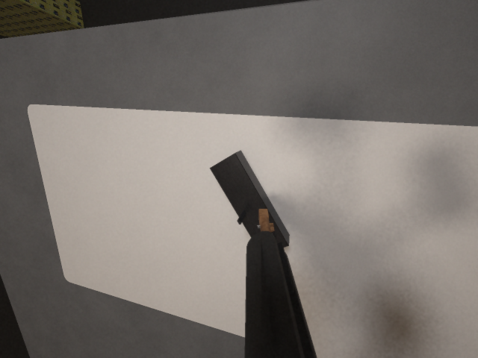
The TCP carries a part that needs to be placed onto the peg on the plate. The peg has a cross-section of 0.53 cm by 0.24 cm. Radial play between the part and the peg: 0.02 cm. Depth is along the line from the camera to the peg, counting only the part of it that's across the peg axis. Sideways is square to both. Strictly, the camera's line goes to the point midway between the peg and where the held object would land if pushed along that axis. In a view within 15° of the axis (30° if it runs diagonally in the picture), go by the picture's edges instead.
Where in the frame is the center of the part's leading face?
(263, 213)
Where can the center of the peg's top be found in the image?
(239, 222)
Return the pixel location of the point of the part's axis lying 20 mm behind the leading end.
(265, 228)
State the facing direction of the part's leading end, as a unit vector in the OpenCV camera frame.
[0.02, -0.43, 0.90]
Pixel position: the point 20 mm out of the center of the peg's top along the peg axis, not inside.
(232, 233)
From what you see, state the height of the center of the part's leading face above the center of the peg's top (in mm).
3.9 mm
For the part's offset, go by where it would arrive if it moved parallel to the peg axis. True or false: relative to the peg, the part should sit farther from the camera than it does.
True
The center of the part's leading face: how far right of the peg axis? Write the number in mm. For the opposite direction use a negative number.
16.0
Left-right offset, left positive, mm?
-16.0 mm
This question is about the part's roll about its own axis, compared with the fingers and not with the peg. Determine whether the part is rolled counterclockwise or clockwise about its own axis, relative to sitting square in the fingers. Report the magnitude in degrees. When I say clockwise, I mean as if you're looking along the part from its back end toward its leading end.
Clockwise, 30 deg
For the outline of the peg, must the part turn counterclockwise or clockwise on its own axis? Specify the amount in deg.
Counterclockwise, 31 deg
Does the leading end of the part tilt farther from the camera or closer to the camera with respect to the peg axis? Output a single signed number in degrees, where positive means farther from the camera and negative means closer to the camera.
-4
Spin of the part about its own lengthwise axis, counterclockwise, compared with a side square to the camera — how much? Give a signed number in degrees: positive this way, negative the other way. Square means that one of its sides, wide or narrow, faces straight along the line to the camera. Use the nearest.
-8
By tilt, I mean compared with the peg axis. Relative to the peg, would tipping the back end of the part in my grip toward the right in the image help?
No
